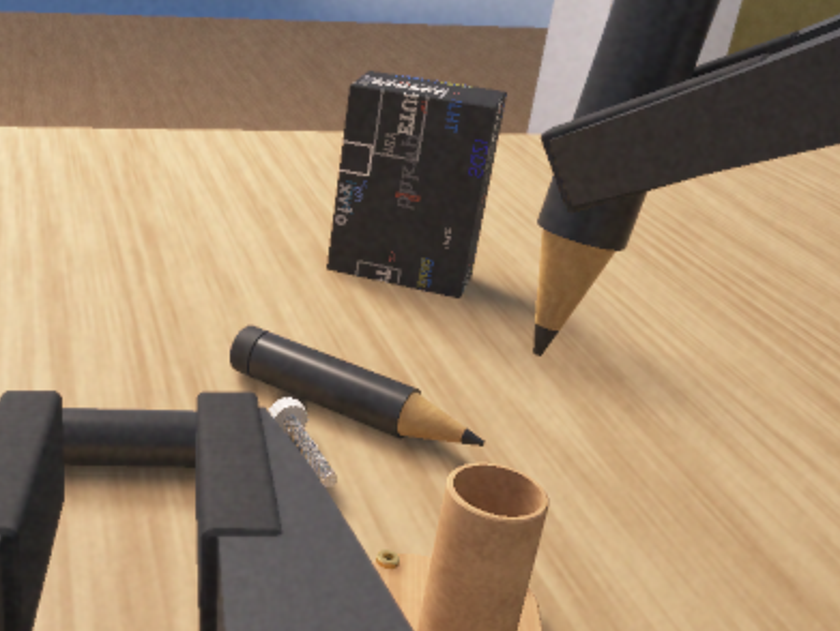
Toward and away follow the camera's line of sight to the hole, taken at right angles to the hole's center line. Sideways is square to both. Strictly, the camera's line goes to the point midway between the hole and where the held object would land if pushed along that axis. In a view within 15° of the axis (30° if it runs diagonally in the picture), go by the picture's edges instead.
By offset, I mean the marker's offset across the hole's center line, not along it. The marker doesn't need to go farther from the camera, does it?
No, it doesn't.
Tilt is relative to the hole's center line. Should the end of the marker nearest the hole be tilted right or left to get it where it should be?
right
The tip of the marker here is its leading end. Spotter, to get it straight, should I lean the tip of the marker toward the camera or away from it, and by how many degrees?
Away from the camera, 9°
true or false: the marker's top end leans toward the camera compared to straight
false
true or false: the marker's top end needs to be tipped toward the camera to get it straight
true
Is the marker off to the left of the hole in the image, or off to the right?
It's off to the right.
